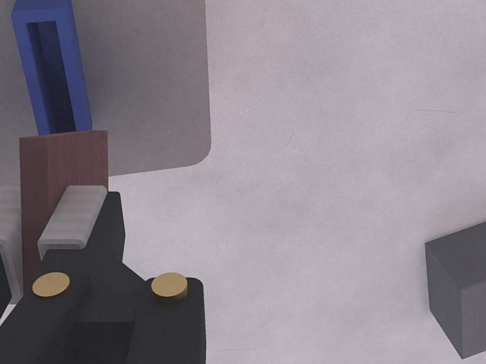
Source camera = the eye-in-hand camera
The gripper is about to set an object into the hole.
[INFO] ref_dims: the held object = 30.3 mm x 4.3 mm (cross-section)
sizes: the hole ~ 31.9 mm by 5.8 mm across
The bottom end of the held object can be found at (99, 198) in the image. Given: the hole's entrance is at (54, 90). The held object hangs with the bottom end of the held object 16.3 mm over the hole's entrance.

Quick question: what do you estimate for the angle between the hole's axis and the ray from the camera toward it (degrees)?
26

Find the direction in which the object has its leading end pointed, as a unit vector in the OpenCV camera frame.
[0.00, -0.07, 1.00]

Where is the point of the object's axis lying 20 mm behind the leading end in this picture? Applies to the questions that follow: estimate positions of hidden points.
(70, 214)

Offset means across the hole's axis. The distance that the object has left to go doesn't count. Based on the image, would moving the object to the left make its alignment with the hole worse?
No

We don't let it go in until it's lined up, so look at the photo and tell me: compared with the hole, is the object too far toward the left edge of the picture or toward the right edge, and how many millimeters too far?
Toward the right edge, 10 mm

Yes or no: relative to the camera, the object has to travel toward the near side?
Yes

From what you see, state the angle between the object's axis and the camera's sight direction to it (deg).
17

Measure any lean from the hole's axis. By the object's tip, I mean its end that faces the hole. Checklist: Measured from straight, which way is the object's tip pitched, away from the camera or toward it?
The tip is pitched 27° away from the camera.

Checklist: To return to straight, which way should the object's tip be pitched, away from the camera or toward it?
The tip should be pitched 27° toward the camera.

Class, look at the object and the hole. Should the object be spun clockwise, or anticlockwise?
anticlockwise

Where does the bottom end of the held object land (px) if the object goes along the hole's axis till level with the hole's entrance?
(98, 159)

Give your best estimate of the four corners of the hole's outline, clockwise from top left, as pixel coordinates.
(26, 23), (55, 21), (79, 148), (54, 151)

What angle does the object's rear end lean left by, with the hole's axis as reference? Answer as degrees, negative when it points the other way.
17

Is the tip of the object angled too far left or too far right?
Too far right
